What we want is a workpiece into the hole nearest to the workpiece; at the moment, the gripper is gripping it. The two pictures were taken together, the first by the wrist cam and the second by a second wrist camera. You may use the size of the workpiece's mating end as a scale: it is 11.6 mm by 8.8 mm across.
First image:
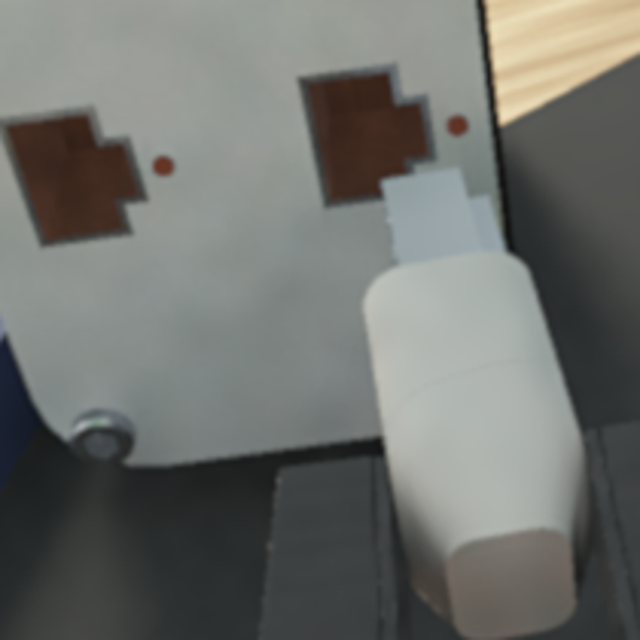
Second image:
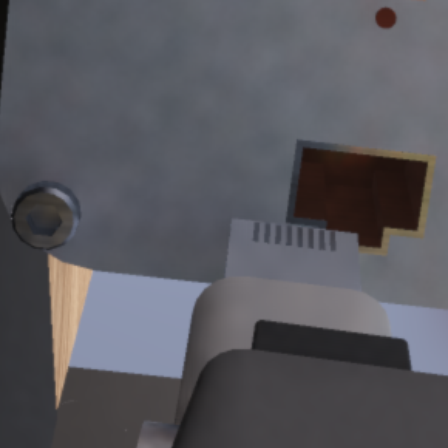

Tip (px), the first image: [428, 228]
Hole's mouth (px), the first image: [359, 138]
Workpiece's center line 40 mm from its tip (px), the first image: [508, 569]
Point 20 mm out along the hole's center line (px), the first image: [365, 274]
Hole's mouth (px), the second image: [360, 189]
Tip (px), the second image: [290, 256]
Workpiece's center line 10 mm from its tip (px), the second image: [288, 316]
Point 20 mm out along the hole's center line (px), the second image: [373, 284]
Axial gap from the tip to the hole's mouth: 6.1 mm
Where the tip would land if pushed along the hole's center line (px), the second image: [290, 229]
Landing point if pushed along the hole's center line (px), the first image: [424, 189]

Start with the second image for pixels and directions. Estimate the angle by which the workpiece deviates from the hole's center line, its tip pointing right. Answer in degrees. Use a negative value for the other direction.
1

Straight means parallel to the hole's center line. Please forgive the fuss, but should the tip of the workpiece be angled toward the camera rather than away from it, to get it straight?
No

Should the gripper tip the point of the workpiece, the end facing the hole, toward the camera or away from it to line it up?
Away from it

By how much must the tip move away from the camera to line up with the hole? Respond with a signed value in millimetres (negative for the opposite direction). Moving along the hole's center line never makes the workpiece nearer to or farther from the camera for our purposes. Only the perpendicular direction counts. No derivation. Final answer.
-3.6

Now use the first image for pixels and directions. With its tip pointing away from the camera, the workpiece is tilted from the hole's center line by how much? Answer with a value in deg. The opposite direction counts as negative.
0
